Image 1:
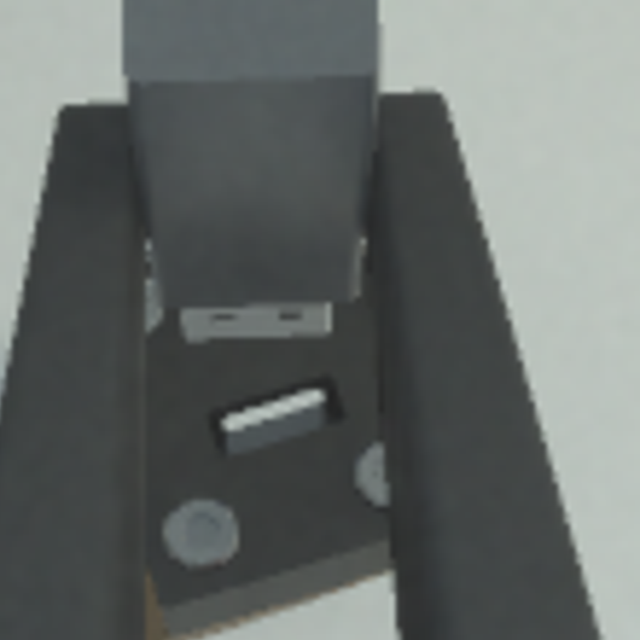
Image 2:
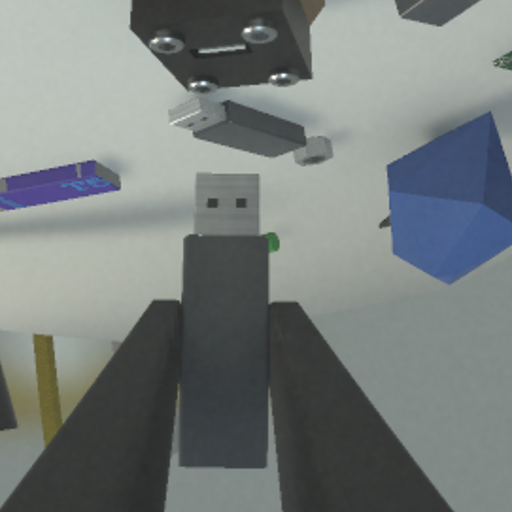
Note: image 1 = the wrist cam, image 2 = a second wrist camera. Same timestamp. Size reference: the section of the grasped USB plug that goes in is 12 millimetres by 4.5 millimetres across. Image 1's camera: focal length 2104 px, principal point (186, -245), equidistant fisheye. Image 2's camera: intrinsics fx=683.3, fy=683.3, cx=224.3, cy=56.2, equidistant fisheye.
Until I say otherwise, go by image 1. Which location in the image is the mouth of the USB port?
(276, 415)
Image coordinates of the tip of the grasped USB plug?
(256, 312)
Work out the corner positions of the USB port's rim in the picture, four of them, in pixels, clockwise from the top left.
(204, 412), (330, 373), (347, 419), (220, 459)
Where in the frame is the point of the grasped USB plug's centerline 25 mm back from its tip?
(254, 201)
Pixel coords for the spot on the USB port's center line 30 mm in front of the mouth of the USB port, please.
(272, 303)
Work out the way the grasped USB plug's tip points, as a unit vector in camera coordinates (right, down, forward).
[0.04, 0.56, 0.83]
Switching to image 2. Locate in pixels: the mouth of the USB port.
(220, 51)
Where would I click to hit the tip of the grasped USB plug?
(227, 176)
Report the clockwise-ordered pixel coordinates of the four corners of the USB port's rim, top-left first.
(187, 49), (247, 43), (253, 53), (195, 59)
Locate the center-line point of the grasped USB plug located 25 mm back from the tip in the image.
(225, 308)
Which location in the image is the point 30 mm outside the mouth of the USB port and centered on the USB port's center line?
(219, 199)
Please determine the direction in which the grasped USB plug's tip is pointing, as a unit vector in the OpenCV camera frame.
[0.02, -0.90, 0.43]
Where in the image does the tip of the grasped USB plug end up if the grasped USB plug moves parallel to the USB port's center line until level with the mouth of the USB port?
(227, 53)
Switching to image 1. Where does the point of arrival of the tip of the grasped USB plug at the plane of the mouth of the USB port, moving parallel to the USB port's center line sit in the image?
(260, 406)
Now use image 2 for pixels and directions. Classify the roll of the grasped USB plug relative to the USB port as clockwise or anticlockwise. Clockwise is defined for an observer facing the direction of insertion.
clockwise
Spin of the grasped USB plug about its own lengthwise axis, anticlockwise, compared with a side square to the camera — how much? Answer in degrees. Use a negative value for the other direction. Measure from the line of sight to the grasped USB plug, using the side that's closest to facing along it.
0
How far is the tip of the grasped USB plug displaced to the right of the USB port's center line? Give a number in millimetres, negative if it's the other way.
1.4
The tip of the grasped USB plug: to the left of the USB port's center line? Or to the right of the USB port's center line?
right
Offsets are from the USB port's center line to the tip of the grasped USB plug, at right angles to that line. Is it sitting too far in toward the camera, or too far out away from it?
Too far out away from it
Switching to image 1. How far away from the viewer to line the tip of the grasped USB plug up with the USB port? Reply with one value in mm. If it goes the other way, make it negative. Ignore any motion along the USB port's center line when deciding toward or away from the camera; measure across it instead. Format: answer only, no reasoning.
-1.0
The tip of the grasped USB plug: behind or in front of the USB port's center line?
behind
